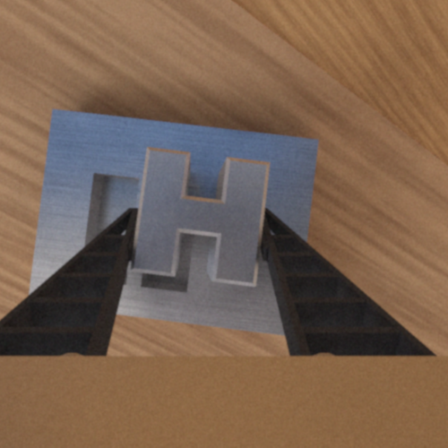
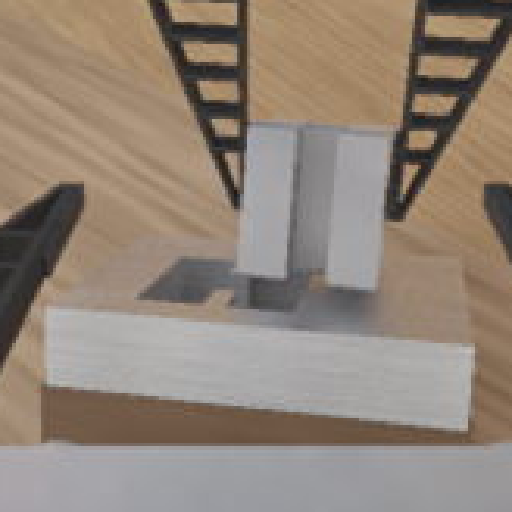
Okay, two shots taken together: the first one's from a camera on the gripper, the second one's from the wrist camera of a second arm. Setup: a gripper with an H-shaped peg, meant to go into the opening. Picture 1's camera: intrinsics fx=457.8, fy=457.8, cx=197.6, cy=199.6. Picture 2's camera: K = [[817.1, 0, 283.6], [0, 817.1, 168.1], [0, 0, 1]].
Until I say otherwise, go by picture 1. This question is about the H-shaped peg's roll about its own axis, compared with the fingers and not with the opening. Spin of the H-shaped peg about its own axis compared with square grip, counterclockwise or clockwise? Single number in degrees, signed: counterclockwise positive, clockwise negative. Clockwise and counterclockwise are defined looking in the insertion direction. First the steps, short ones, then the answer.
Across its leading end, its midline runs from [153, 214] to [243, 226]
Square in the fingers, that would run from [152, 220] to [243, 220]
So it's rolled about 7° clockwise
Answer: -7
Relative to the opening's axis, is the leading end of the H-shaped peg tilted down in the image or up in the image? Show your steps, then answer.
Leading end at [198, 220]
30 mm back along its center line: [200, 217]
If it were straight, that would be at [195, 222]
The difference has a component of 5.2 px up in the image
At about 3.36 px/mm, that's 5.2 / 3.36 = 1.5 mm
Its rear end leans asin(1.5 / 30) = 3° that way, so its leading end points down in the image
Answer: down
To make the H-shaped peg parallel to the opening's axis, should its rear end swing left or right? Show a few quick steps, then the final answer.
Leading end at [198, 220]
30 mm back along its center line: [200, 217]
If it were straight, that would be at [195, 222]
The difference has a component of 4.5 px right
At about 3.35 px/mm, that's 4.5 / 3.35 = 1.3 mm
Its rear end leans asin(1.3 / 30) = 2° that way, so its leading end points left
Answer: left
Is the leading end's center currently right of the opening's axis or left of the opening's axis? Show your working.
Leading end at [198, 220], opening at [140, 232]
Gap along the axis ≈ 3.4 mm
Pushed straight in, it lands at [198, 220]
Its miss has a component of 58.6 px right
Scale that way ≈ 2.69 px/mm
Offset = 58.6 / 2.69 = 21.8 mm
Answer: right
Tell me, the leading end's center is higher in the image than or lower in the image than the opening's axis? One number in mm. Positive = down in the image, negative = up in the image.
-4.5
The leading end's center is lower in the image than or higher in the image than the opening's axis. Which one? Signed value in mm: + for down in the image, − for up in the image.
-4.5
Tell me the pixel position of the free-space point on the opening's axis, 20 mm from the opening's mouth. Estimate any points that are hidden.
[130, 235]
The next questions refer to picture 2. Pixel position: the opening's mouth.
[232, 281]
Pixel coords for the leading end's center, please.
[314, 268]
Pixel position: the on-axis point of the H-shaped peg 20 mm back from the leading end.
[320, 196]
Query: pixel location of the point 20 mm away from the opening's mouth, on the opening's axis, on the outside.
[233, 209]
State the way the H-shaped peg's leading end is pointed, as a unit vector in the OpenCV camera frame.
[-0.08, 0.99, 0.12]
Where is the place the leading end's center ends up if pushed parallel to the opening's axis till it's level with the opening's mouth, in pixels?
[313, 280]
